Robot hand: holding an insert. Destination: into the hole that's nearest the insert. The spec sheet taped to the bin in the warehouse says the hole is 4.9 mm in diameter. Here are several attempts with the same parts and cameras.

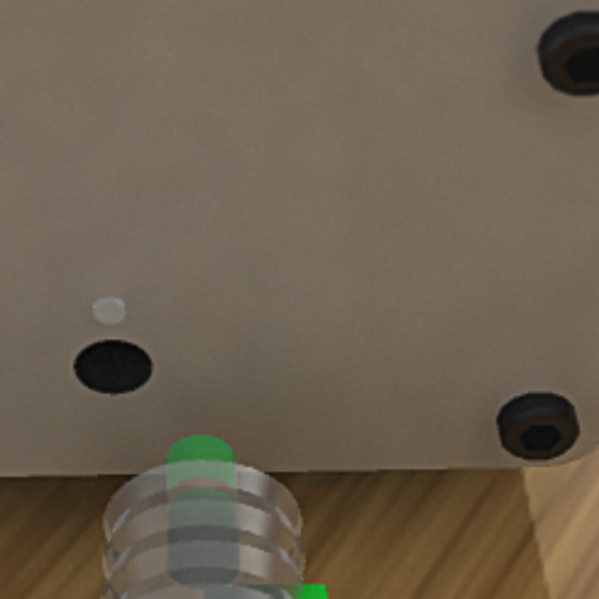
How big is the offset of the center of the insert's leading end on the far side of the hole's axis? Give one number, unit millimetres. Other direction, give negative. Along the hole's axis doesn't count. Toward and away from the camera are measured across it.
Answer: 4.4
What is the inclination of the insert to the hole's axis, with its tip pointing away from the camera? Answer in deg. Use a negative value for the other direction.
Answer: -1
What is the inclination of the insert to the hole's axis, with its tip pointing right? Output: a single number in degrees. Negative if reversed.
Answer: 0

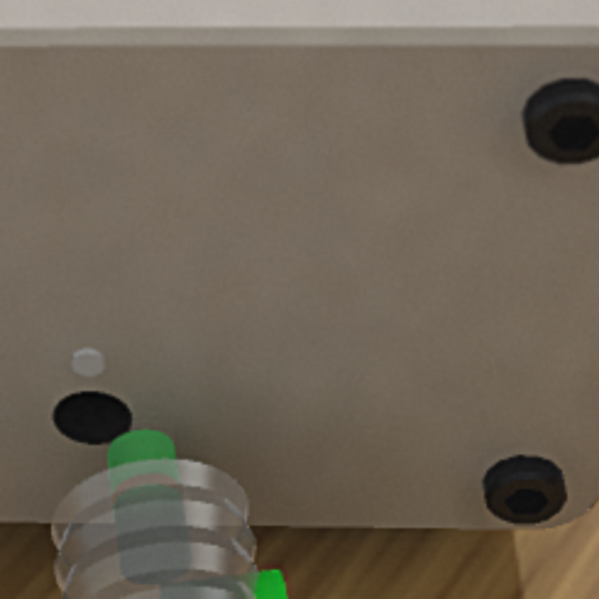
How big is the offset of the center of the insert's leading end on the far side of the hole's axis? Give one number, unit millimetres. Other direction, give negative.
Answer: 1.6
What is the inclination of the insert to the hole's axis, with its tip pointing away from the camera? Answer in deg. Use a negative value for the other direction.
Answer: -3
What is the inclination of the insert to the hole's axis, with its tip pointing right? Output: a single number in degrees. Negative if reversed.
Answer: -9
